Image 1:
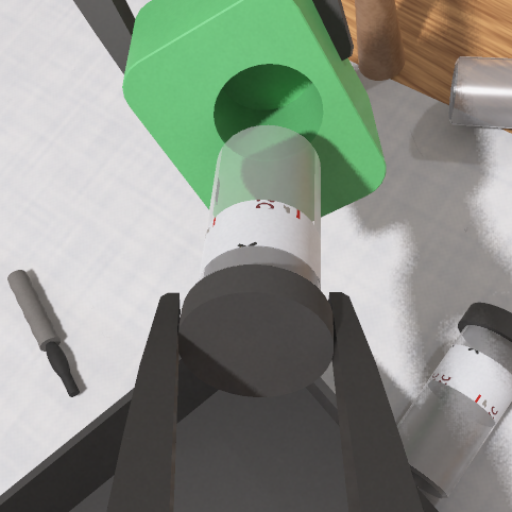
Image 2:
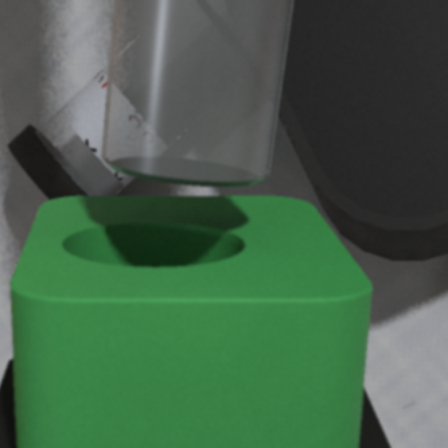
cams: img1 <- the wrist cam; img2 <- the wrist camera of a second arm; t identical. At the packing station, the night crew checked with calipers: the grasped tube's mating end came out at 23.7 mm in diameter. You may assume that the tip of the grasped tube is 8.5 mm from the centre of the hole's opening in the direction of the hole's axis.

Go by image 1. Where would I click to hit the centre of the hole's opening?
x=268, y=114
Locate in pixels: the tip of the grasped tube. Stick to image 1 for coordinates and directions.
x=268, y=167
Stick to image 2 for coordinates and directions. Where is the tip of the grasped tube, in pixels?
x=184, y=170
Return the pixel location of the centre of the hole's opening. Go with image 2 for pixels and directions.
x=153, y=243
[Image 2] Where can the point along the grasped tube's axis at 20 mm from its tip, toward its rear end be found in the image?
x=200, y=20
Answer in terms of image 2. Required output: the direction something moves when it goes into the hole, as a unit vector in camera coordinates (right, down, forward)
[0.00, 0.93, 0.37]
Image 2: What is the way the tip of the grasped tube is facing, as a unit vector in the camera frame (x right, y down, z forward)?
[-0.09, 0.92, 0.37]
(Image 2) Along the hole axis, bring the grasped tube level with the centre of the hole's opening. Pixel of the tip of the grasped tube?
x=183, y=230
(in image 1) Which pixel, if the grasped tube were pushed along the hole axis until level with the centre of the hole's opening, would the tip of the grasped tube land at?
x=267, y=147
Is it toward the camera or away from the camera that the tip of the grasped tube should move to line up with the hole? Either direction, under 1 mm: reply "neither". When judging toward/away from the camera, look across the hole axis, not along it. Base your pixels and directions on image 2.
toward
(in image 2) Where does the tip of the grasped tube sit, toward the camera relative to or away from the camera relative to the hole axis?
away
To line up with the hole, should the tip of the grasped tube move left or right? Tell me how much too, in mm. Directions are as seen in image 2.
left, 4.2 mm
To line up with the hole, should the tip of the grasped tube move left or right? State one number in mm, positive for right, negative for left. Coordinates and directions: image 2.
-4.2
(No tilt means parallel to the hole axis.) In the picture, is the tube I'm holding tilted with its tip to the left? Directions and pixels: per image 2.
Yes
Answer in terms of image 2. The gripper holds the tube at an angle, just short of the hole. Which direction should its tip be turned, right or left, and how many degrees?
Right, 5.2 degrees
